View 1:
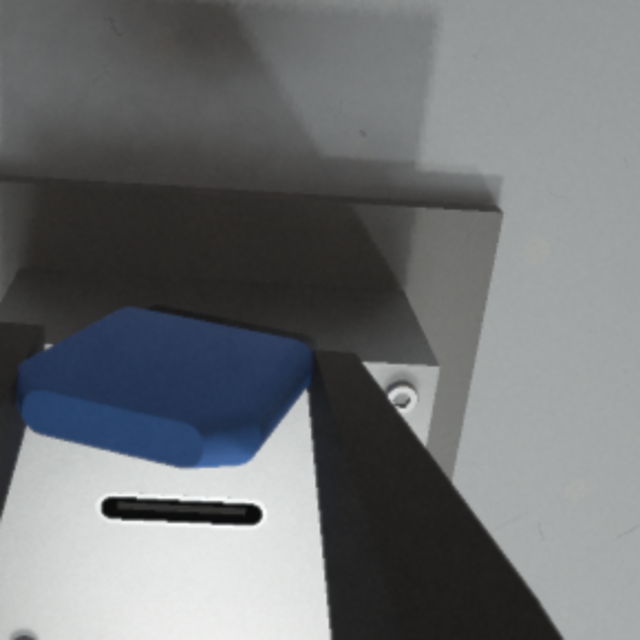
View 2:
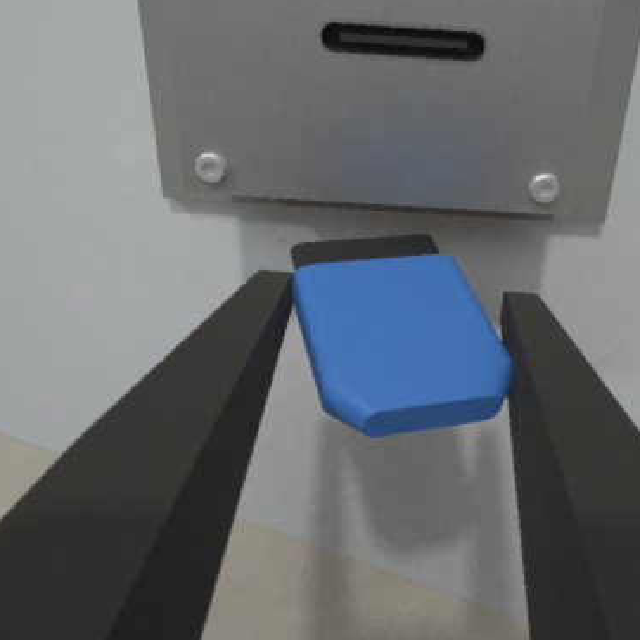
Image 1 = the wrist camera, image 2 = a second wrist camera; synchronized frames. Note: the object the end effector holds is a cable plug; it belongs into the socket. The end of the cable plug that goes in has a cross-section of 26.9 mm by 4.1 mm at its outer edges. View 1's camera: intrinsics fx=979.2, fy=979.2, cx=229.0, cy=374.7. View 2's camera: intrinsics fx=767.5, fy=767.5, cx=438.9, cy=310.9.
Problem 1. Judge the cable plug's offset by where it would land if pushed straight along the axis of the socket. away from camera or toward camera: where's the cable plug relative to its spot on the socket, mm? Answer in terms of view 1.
toward camera, 35.5 mm
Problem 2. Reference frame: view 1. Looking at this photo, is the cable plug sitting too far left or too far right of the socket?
It's sitting too far right.
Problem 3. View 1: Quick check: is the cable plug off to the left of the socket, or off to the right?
It's off to the right.
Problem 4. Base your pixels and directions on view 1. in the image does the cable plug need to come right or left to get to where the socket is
left
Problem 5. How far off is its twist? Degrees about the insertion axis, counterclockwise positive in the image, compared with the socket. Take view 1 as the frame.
-2.0
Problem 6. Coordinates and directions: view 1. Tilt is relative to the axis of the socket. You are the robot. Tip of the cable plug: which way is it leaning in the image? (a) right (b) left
a
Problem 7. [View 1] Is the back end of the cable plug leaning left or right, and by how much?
Left, 17.9°
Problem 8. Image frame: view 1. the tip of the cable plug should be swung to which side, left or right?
left
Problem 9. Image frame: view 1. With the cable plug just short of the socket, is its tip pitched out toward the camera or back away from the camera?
Back away from the camera
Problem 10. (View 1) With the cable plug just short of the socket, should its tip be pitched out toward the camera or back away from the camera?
Out toward the camera
